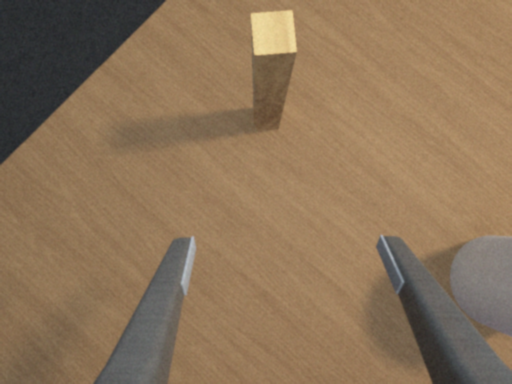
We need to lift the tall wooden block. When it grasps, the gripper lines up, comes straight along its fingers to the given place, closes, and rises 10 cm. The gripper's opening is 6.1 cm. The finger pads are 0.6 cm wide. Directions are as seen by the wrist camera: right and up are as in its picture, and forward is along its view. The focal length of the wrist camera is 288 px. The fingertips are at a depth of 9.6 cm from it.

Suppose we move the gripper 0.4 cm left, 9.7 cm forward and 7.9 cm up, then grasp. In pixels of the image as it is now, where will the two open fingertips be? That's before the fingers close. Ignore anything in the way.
[219, 99] and [310, 98]

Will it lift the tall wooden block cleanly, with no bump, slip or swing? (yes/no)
no

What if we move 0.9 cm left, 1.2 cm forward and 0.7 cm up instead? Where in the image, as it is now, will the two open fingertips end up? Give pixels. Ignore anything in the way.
[177, 218] and [340, 217]

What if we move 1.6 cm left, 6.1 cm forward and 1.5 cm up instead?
[189, 195] and [301, 194]

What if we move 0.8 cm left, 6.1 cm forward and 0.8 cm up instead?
[204, 208] and [316, 207]

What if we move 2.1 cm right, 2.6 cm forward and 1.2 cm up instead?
[258, 203] and [401, 202]

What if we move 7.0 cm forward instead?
[220, 221] and [326, 220]

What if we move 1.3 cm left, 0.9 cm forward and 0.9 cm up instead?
[166, 213] and [332, 211]

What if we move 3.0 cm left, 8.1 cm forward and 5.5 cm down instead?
[174, 308] and [273, 307]
